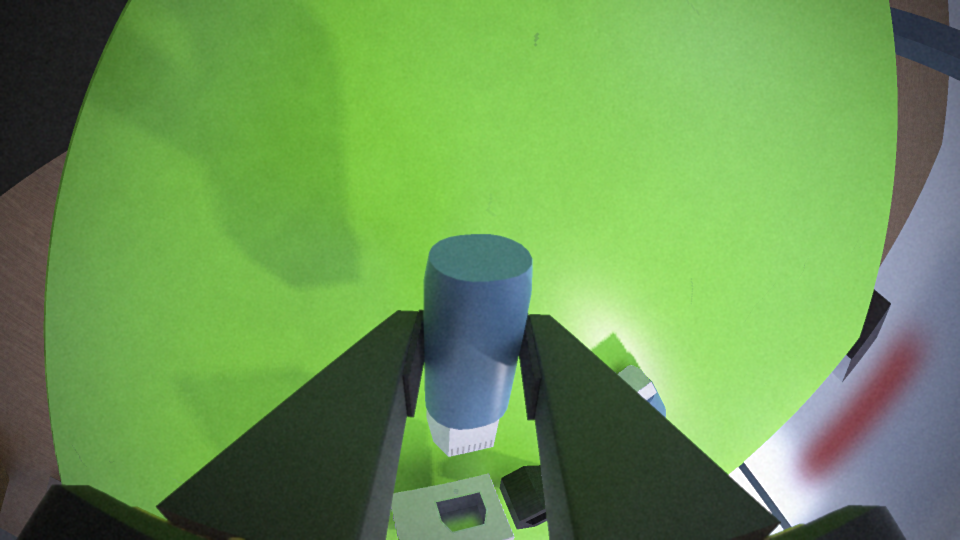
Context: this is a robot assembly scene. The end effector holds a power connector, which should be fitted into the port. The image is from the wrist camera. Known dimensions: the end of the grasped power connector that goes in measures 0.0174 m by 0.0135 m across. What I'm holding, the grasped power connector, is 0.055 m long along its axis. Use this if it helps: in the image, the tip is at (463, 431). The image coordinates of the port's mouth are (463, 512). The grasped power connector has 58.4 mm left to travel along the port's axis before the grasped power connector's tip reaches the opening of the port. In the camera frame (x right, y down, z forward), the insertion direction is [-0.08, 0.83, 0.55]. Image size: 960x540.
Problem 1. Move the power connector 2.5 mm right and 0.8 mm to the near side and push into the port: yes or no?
Yes. It's already straight, so go ahead.

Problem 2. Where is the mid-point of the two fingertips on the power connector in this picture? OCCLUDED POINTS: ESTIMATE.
(473, 331)

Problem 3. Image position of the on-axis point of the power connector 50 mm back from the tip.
(478, 280)

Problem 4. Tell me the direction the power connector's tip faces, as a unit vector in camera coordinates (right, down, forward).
[-0.08, 0.84, 0.54]

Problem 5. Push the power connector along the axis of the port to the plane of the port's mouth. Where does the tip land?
(456, 510)

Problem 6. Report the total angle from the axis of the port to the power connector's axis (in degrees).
0 degrees
